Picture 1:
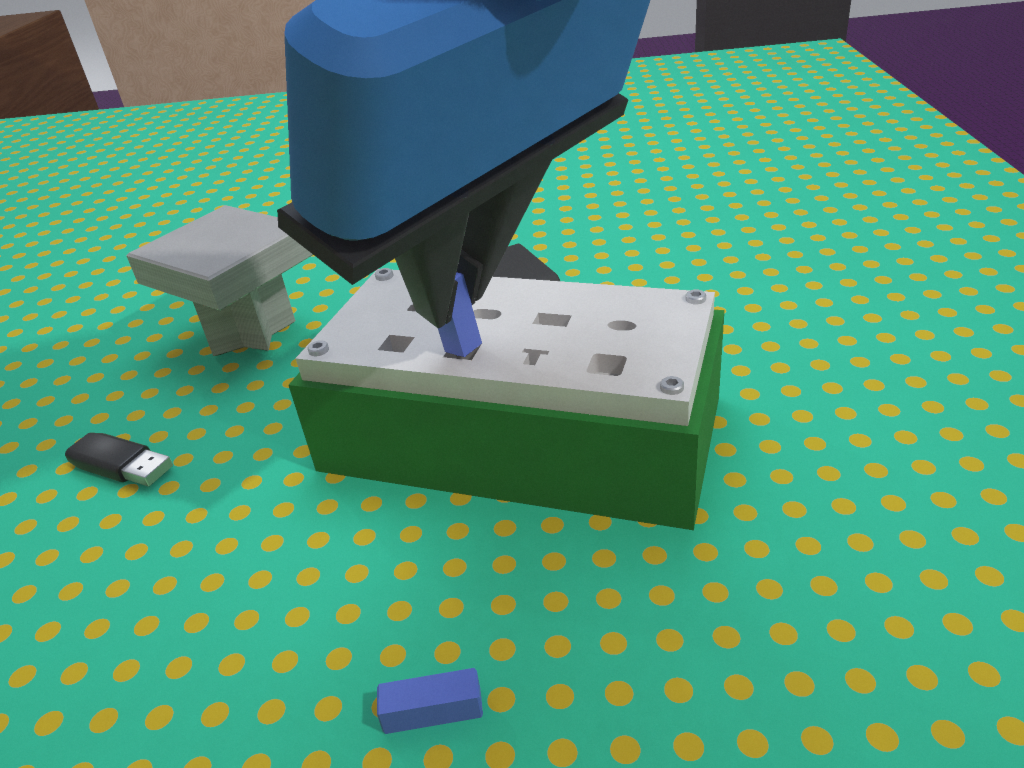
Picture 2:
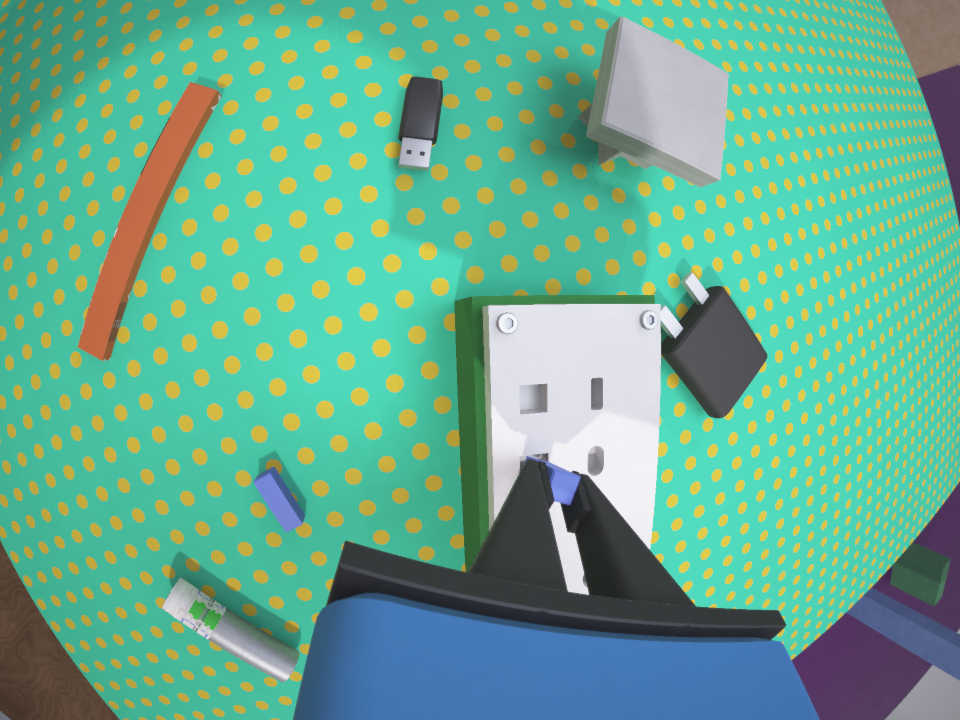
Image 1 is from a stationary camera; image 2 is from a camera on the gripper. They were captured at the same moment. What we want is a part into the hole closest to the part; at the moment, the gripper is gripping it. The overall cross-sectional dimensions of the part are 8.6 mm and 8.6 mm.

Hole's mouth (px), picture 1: (462, 350)
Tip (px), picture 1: (463, 348)
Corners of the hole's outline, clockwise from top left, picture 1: (453, 340), (482, 343), (471, 360), (442, 357)
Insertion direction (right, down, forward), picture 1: [0.09, 0.81, 0.58]
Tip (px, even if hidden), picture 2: (534, 471)
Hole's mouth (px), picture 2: (534, 468)
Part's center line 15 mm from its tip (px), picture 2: (550, 480)
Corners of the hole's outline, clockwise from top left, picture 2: (519, 456), (548, 452), (548, 481), (520, 484)
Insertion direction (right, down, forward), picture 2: [-0.20, -0.08, 0.98]
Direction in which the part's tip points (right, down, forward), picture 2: [-0.20, 0.04, 0.98]
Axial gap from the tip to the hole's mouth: 0.08 cm
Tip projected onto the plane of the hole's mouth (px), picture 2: (533, 470)
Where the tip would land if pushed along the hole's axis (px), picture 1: (464, 350)
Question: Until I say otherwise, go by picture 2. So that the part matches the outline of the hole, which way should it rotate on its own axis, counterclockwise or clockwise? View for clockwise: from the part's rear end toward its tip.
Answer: Counterclockwise
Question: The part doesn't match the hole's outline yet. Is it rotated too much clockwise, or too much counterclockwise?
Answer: It's rotated too much clockwise.
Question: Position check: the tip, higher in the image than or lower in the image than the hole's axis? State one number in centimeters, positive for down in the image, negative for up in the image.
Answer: 0.06
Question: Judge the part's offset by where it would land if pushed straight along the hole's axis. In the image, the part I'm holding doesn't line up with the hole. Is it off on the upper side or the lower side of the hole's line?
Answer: lower
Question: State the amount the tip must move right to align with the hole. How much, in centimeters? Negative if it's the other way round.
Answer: 0.03
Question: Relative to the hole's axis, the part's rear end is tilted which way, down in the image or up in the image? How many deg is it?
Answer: 7 deg up
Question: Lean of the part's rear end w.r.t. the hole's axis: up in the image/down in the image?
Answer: Up
